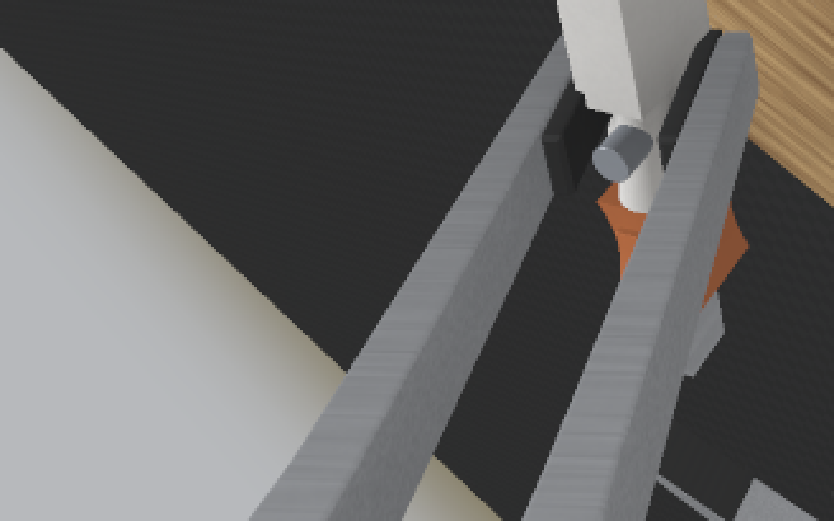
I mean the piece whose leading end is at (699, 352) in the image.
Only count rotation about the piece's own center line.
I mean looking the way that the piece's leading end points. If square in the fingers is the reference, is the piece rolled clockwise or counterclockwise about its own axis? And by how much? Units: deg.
clockwise, 18°
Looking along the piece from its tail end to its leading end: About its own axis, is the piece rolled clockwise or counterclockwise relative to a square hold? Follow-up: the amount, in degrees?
clockwise, 18°
